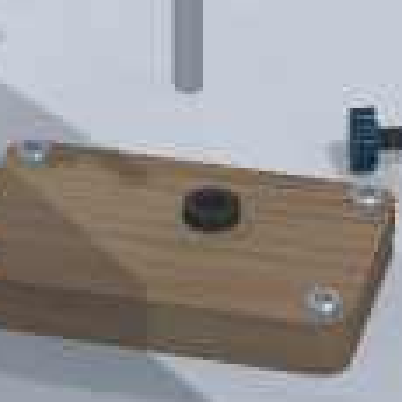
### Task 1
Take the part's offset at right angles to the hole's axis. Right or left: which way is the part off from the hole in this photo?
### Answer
It's off to the left.
